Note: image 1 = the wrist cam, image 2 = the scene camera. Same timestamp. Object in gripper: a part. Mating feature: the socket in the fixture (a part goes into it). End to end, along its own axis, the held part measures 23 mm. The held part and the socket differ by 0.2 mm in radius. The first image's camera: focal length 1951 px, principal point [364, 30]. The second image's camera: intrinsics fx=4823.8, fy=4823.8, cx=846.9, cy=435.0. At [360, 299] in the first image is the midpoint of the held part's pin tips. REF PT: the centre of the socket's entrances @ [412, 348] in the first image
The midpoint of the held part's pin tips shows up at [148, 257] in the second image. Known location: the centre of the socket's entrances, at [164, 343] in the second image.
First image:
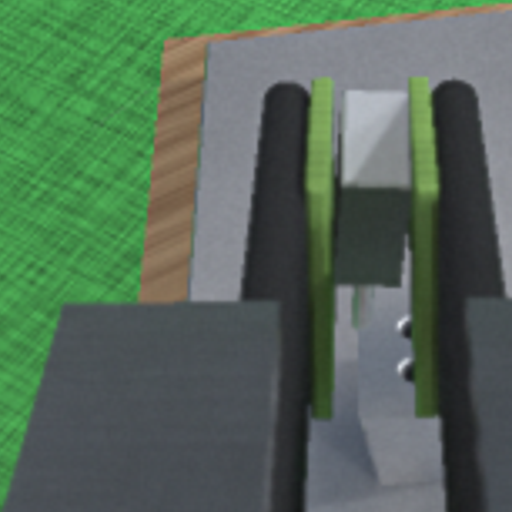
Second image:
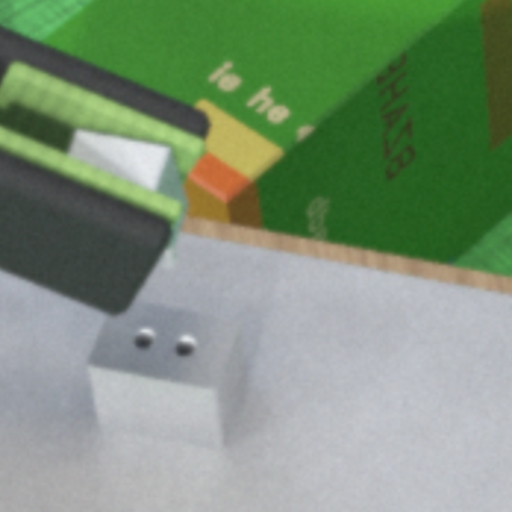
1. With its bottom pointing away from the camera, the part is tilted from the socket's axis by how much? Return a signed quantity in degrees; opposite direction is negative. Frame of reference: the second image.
11

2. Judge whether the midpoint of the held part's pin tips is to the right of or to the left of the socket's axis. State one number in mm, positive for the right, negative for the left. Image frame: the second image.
-0.2

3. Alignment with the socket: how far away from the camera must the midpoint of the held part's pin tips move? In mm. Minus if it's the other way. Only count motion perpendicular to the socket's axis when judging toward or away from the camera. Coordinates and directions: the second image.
-4.0

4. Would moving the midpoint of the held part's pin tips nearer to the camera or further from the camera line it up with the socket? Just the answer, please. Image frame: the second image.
nearer

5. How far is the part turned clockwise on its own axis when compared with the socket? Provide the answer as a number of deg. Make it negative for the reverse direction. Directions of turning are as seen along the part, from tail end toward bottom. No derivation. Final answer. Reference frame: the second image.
0

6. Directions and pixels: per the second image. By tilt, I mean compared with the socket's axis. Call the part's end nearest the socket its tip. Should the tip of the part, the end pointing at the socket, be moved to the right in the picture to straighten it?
No
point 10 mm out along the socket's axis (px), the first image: [398, 287]
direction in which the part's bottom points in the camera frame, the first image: [-0.06, 0.71, 0.70]
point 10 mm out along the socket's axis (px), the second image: [155, 289]
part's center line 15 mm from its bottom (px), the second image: [127, 195]
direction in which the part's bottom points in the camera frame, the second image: [0.03, 0.44, 0.90]
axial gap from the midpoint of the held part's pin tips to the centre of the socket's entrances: 11.2 mm
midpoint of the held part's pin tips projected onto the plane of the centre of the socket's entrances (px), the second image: [158, 317]
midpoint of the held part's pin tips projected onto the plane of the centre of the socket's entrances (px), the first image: [377, 367]

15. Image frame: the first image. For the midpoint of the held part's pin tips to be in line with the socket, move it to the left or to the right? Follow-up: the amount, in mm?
right, 3.8 mm

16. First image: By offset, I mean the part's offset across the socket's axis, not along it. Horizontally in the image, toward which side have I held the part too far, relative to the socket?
The left.
